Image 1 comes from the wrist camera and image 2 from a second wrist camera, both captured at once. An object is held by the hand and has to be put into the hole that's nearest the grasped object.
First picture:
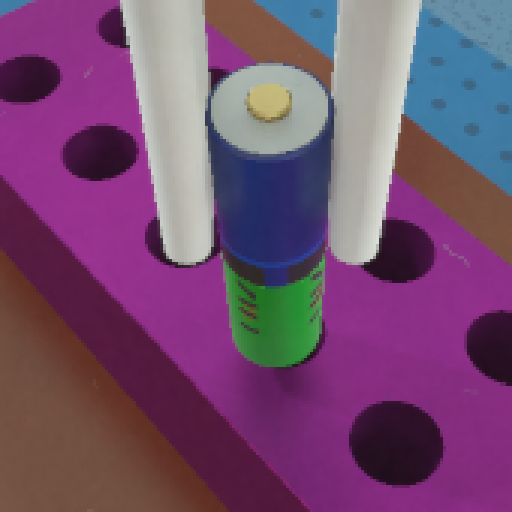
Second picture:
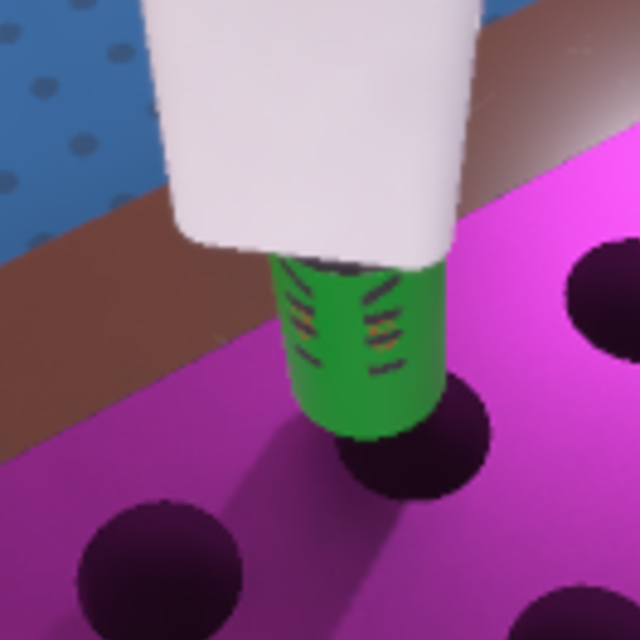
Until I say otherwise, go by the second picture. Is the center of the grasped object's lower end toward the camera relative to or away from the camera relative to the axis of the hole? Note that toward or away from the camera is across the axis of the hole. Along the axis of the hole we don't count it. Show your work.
The second picture: tip at (368, 372), hole at (412, 430)
The first picture: tip at (276, 329), hole at (282, 330)
Let g be the gap along the axis, d the offset away from the second picture's camera, and s the offset to the right in the second picture
s ≈ -4.4 mm
In the second picture it looks 4.9 mm out along the axis: 0.46 g + 0.89 d + 0.03 s = 4.9
In the first picture it looks 0.2 mm out along the axis: 0.54 g - 0.11 d + 0.84 s = 0.2
Solving: g = 7.6 mm, d = 1.7 mm
So: Away

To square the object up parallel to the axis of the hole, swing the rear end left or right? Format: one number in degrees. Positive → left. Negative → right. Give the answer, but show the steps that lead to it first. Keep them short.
Tip at (368, 372)
10 mm back along its center line: (362, 309)
If it were straight, that would be at (370, 313)
The difference has a component of 7.7 px left
At about 11.74 px/mm, that's 7.7 / 11.74 = 0.7 mm
Its rear end leans asin(0.7 / 10) = 4° that way, so its tip points right
So: -4

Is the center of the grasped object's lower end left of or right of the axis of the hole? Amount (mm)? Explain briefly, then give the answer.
Tip at (368, 372), hole at (412, 430)
Gap along the axis ≈ 7.6 mm
Pushed straight in, it lands at (367, 412)
Its miss has a component of 46.4 px left
Scale that way ≈ 10.52 px/mm
Offset = 46.4 / 10.52 = 4.4 mm
So: Left, 4.4 mm

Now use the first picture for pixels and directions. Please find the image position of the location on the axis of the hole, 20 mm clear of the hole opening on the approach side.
(287, 259)

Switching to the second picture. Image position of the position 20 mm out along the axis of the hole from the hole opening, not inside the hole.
(422, 318)

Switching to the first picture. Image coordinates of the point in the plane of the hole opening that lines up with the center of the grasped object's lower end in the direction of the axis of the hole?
(274, 353)

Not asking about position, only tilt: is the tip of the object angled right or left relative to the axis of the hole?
Right

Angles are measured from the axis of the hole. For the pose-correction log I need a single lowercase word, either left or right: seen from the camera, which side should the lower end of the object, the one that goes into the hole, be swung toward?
left

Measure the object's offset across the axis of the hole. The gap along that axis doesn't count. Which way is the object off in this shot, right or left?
It's off to the left.

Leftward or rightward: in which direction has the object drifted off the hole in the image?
Leftward
